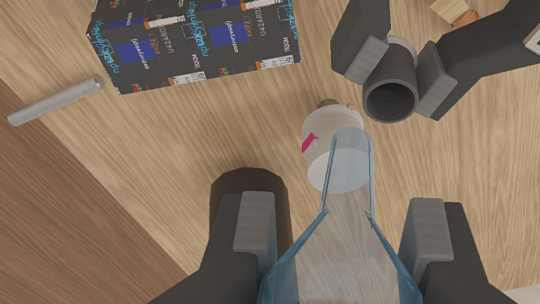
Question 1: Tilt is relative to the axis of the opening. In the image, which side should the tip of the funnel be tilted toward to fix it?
Left
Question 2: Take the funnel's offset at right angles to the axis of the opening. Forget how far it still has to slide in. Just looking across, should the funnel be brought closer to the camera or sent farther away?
farther away
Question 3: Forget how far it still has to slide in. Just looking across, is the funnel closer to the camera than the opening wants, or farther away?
closer
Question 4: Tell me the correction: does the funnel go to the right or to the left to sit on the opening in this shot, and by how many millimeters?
To the right, 12.1 millimeters
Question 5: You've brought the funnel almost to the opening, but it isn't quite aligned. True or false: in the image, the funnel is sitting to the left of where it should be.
True
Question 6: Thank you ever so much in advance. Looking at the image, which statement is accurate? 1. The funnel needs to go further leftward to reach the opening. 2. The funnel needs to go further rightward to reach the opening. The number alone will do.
2
